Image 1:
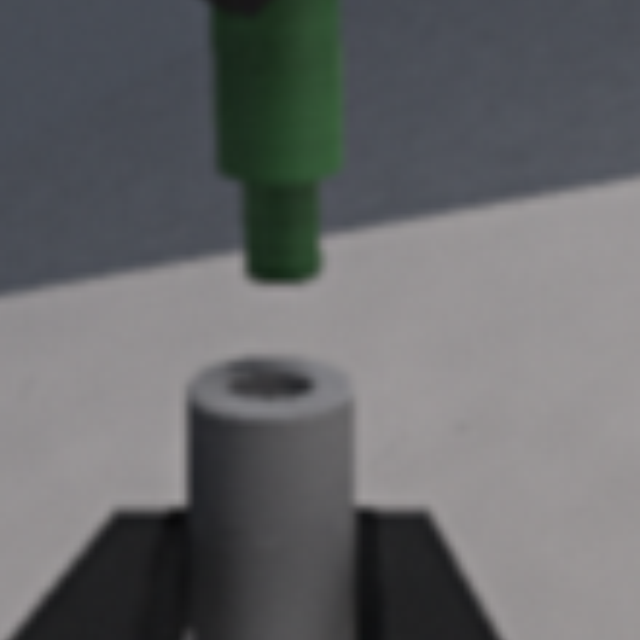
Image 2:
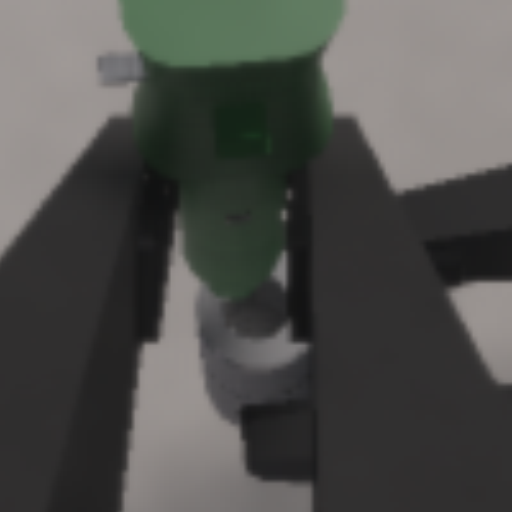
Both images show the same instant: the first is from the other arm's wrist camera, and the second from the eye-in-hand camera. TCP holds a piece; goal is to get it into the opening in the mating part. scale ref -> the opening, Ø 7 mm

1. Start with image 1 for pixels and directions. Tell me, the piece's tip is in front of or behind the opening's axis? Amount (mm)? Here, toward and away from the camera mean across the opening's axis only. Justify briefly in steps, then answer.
Image 1: tip at (283, 274), opening at (270, 383)
Image 2: tip at (232, 272), opening at (257, 306)
Let g be the gap along the axis, d the offset away from image 1's camera, and s the offset to the right in image 1
s ≈ 1.1 mm
In image 1 it looks 8.8 mm out along the axis: 0.94 g + 0.34 d = 8.8
In image 2 it looks -2.5 mm across the axis (right is positive): -1.0 d - 0.07 s = -2.5
Solving: g = 8.5 mm, d = 2.4 mm
Answer: 2.4 mm behind
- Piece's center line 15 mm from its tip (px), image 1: (277, 93)
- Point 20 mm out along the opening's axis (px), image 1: (267, 142)
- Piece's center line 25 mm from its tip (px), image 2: (232, 183)
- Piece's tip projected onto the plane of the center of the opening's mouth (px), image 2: (234, 299)
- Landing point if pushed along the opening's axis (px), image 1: (284, 373)
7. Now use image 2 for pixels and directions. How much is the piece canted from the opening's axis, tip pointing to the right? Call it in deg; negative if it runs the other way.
-2
